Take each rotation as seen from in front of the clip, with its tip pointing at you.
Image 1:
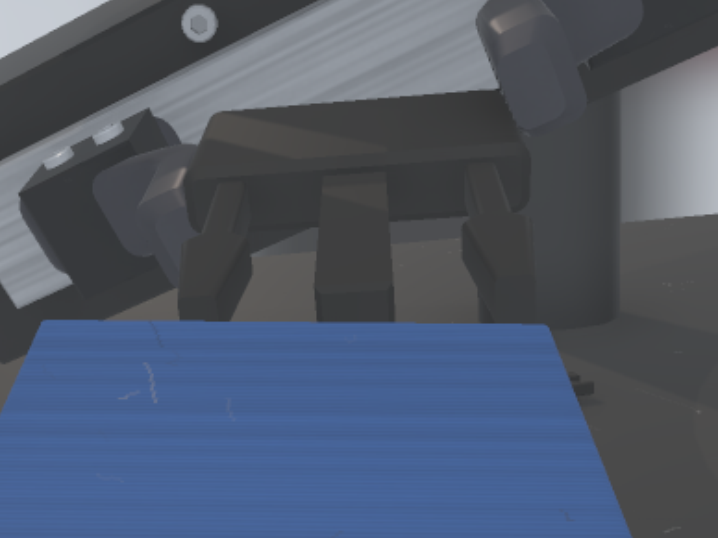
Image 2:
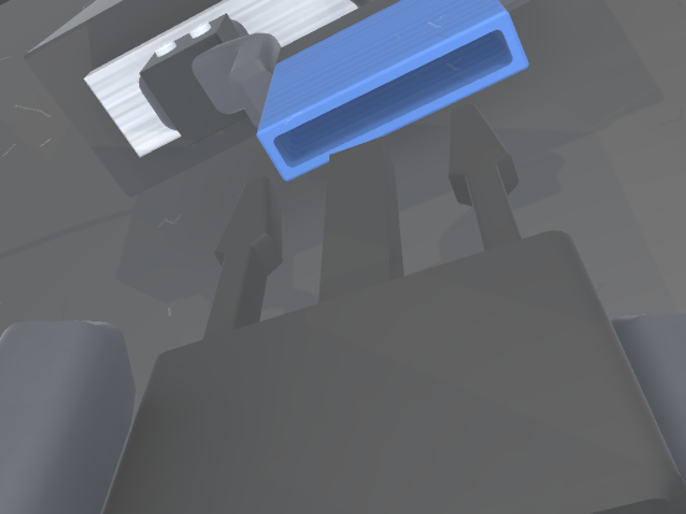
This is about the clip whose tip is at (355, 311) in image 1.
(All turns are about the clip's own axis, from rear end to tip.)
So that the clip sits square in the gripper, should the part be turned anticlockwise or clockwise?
Anticlockwise

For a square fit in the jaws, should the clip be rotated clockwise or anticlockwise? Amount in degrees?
21° anticlockwise
